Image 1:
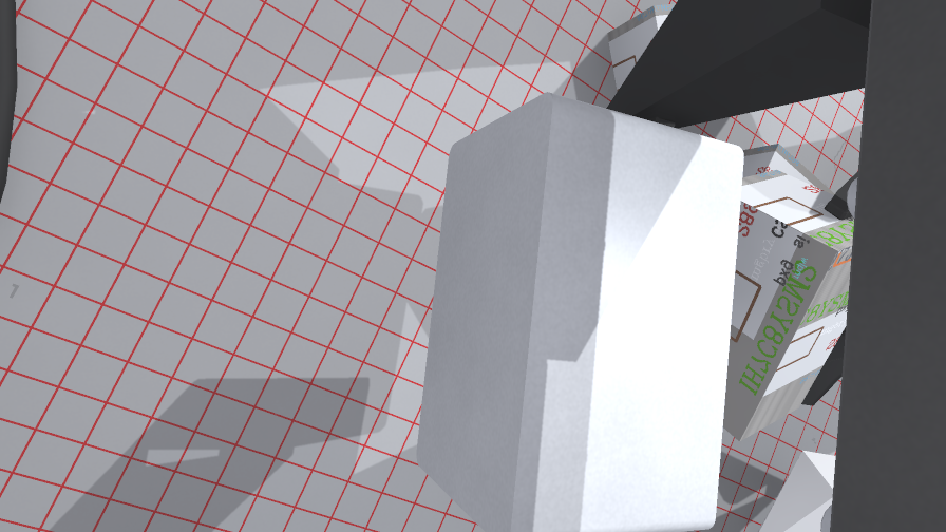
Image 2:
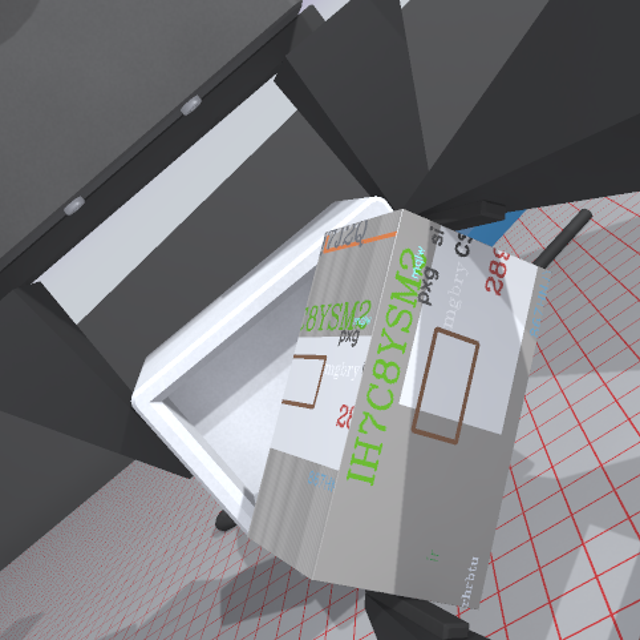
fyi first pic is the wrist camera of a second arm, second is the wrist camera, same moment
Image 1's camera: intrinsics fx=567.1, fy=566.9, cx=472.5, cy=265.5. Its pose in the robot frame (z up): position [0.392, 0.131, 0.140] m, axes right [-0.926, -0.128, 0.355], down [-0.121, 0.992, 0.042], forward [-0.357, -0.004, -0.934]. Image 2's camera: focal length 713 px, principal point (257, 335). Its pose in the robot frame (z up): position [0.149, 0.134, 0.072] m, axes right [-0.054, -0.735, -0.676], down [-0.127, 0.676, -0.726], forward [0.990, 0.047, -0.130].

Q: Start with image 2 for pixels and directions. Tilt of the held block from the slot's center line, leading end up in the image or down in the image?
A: Down

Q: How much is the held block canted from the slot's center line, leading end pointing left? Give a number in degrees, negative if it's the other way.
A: 18

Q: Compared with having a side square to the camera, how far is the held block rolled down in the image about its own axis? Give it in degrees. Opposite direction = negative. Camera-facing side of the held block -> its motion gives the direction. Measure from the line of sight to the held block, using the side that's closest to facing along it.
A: -7

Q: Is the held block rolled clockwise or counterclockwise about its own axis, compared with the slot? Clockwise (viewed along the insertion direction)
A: Counterclockwise

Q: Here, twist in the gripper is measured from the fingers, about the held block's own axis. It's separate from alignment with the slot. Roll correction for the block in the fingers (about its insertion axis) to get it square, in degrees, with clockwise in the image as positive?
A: -9°

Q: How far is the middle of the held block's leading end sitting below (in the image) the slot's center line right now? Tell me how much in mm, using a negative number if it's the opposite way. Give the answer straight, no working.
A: -0.5
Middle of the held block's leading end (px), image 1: (725, 318)
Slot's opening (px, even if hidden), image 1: (649, 327)
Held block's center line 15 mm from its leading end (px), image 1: (763, 302)
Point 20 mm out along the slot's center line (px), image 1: (715, 333)
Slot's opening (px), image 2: (312, 375)
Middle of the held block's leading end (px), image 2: (358, 401)
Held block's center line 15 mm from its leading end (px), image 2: (403, 408)
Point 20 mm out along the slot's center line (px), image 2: (328, 397)
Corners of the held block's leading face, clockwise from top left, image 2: (325, 232), (456, 283), (390, 565), (247, 536)
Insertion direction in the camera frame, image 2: [-0.08, -0.16, 0.98]
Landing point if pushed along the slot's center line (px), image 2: (333, 373)
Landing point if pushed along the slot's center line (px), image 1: (642, 308)
